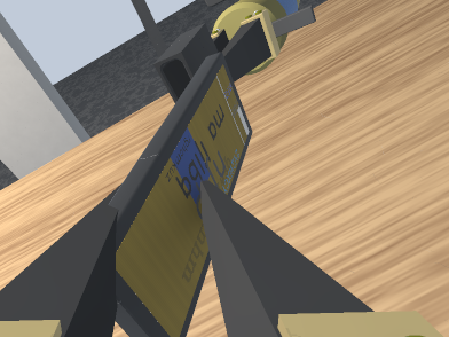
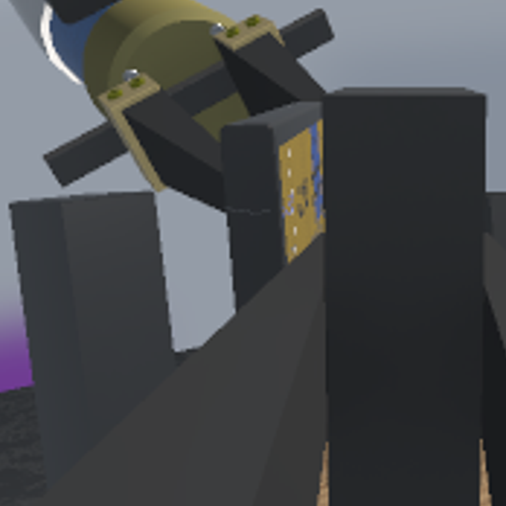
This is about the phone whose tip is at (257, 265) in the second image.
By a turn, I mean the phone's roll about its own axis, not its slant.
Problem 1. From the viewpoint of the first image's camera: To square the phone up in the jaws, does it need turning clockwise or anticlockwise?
clockwise
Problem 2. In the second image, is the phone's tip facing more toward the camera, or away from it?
toward
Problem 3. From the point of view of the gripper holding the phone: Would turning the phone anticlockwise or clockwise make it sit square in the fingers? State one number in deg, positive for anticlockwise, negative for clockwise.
-27
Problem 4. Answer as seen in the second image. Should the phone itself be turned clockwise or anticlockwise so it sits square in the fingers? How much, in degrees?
anticlockwise, 27°
